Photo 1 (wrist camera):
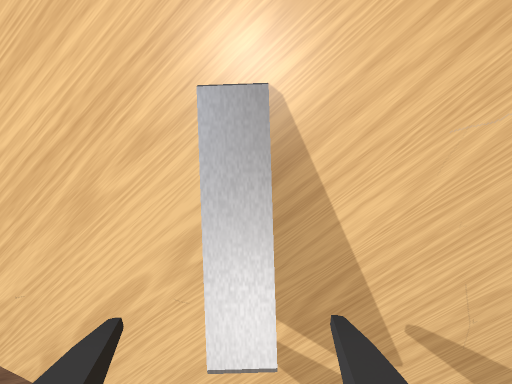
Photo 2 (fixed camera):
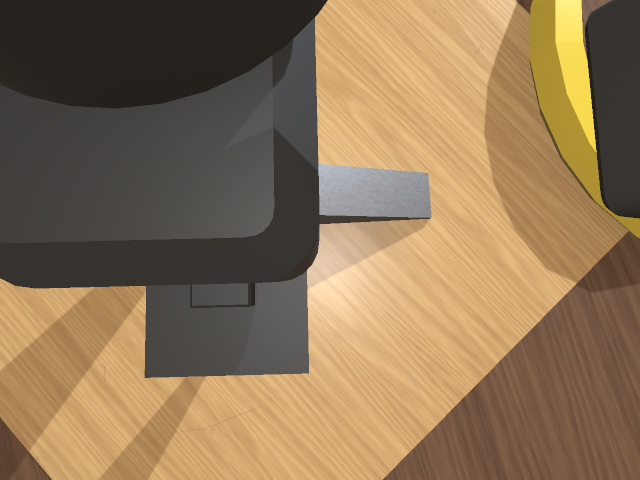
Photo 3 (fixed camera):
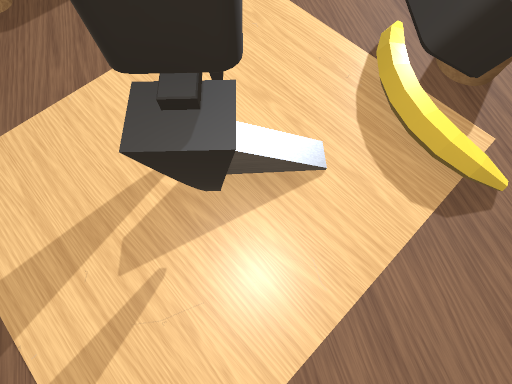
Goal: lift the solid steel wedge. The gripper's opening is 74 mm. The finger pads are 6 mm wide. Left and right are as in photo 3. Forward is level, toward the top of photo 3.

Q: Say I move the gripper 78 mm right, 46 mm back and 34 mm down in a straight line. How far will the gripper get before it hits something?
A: About 61 mm
